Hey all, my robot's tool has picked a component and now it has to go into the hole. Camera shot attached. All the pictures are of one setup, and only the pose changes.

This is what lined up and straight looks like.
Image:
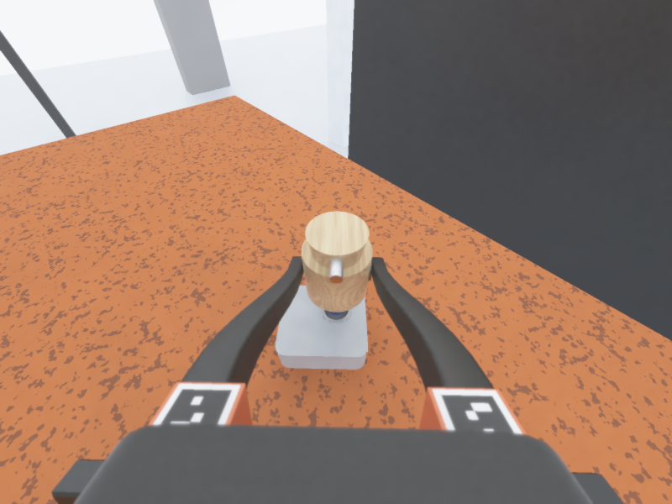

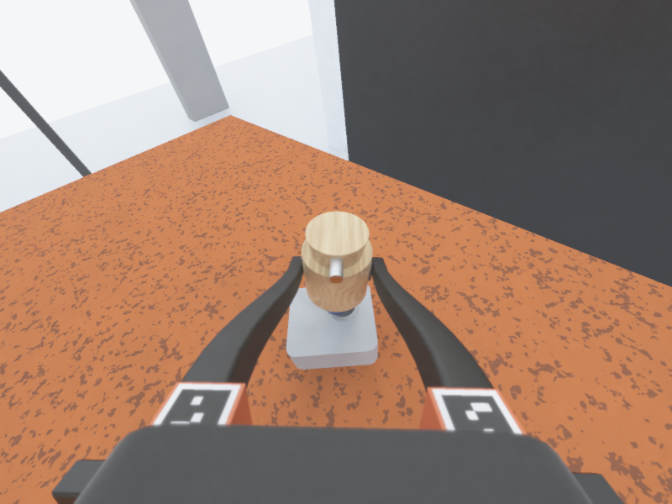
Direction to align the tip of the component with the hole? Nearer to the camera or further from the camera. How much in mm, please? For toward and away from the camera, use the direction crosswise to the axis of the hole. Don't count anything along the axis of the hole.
1.3 mm further
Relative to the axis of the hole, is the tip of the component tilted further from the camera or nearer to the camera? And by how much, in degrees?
2° further
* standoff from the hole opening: 3.8 mm

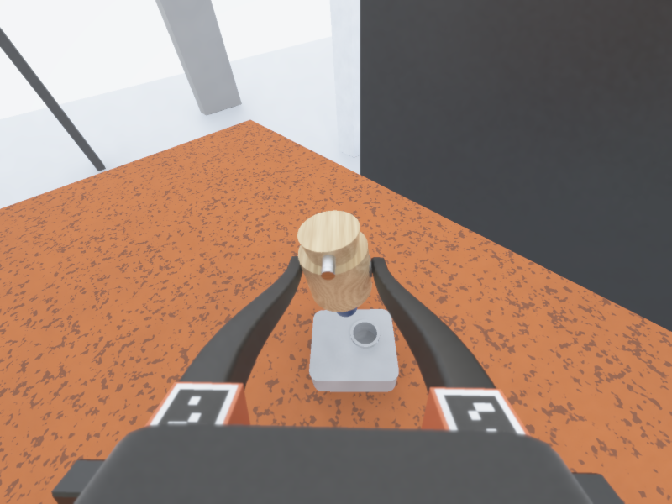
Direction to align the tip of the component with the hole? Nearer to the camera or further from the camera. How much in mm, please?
6.5 mm nearer
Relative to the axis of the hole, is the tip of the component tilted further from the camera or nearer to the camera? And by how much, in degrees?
1° nearer
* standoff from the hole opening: 22.8 mm
